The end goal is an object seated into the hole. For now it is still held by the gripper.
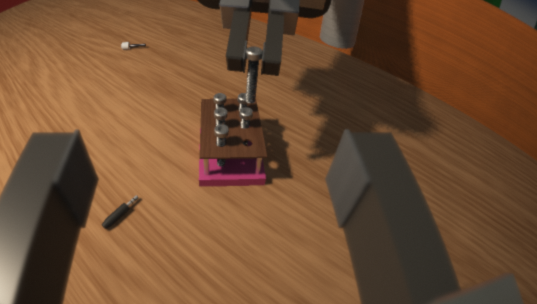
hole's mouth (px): [247, 142]
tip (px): [250, 100]
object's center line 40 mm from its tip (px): [253, 56]
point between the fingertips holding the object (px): [252, 67]
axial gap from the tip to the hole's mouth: 46.4 mm
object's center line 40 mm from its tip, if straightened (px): [253, 56]
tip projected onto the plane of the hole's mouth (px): [246, 142]

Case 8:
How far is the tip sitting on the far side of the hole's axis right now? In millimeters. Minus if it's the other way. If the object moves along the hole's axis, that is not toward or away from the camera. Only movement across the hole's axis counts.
0.0
